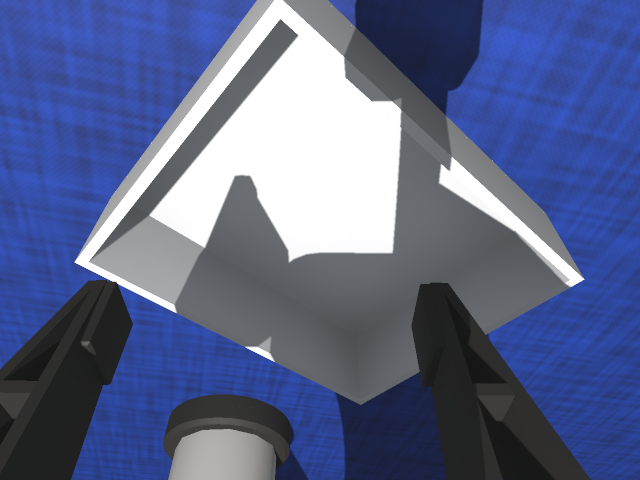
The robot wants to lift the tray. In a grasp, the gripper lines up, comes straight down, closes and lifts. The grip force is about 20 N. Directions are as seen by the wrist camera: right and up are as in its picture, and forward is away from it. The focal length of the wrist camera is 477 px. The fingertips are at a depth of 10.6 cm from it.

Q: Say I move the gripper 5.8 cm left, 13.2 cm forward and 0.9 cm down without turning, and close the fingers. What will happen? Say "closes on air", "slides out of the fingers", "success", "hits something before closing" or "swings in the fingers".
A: hits something before closing

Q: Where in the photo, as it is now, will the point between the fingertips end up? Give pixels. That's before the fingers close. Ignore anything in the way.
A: [181, 286]

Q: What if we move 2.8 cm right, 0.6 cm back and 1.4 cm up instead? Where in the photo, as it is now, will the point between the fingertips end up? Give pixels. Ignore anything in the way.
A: [403, 242]

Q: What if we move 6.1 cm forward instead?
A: [288, 280]

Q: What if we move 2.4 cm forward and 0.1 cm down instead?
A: [280, 296]

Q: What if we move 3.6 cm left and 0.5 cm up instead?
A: [108, 280]

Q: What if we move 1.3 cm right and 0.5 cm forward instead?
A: [327, 301]

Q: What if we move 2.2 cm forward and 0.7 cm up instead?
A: [279, 268]
